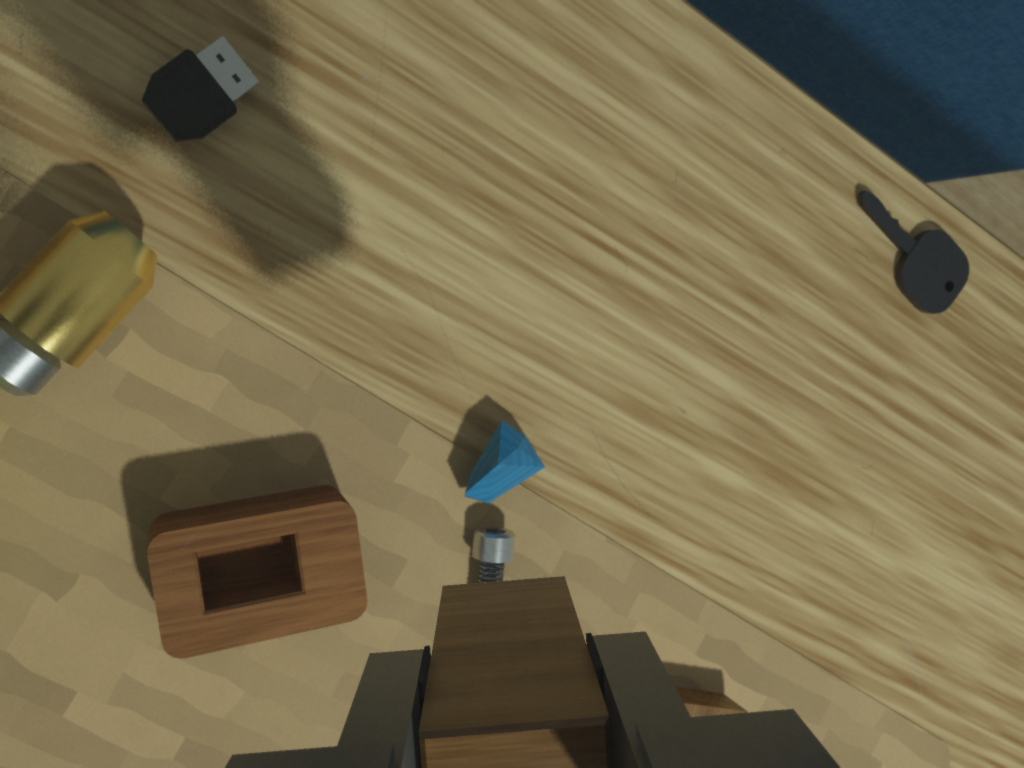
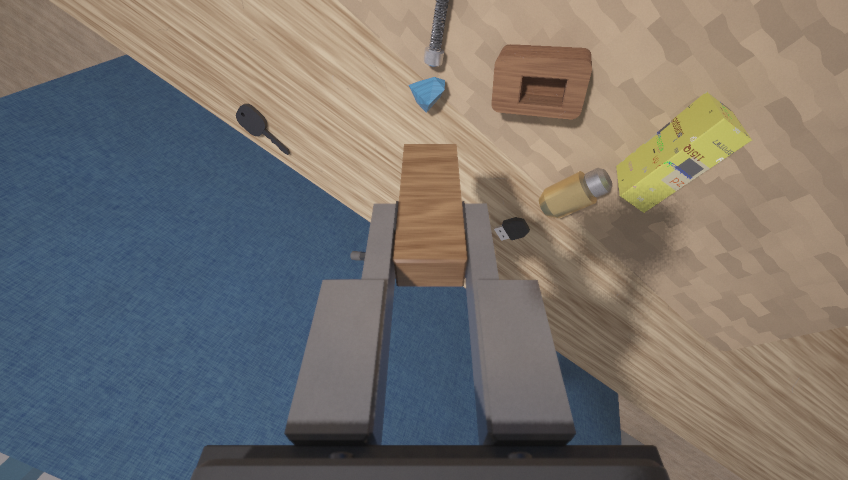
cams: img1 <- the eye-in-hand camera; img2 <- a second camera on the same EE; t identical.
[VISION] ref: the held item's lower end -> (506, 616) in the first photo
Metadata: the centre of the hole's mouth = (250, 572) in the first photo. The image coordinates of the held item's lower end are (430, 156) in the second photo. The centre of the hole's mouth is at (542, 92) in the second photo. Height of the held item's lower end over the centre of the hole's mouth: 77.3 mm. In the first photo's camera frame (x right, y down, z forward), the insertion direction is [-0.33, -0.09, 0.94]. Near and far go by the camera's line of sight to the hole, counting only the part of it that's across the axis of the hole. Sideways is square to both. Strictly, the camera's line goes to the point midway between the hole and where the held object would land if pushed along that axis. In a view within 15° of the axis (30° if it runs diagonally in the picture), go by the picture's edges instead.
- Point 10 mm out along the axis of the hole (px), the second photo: (540, 99)
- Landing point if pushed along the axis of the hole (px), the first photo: (413, 524)
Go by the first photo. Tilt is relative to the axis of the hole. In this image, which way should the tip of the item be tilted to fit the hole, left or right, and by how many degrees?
Left, 14 degrees
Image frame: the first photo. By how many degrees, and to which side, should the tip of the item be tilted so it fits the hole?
14° to the left
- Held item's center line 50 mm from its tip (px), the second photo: (430, 235)
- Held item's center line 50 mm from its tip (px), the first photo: (514, 722)
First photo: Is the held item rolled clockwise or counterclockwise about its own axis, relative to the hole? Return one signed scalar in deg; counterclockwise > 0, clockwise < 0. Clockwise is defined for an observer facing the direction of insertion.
-3
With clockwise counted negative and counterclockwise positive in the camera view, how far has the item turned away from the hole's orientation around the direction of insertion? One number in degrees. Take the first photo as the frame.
-3°
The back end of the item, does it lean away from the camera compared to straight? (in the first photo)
No
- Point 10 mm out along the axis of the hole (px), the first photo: (253, 583)
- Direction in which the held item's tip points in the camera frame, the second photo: [0.00, -0.72, 0.69]
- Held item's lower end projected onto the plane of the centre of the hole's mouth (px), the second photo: (467, 93)
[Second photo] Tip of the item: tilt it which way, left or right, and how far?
18° to the right
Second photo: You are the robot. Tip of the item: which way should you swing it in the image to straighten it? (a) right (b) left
a
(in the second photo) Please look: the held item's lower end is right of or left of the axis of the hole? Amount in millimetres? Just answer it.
Left, 40.7 mm
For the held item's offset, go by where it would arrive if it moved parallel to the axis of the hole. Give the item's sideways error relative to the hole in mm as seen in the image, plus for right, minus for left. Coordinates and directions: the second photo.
-40.7 mm
